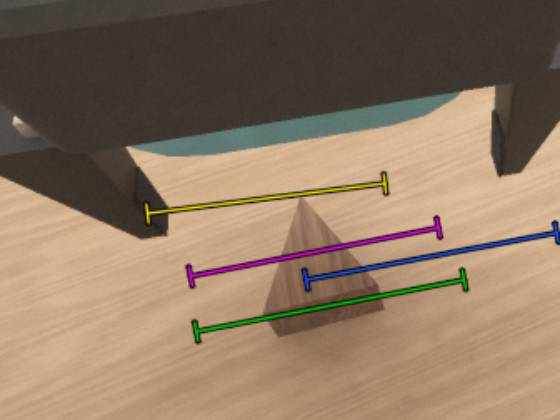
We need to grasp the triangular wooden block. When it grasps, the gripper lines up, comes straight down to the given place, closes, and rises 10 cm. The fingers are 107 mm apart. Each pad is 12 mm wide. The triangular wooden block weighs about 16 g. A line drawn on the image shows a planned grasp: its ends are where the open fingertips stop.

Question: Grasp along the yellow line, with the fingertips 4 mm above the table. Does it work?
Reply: No.
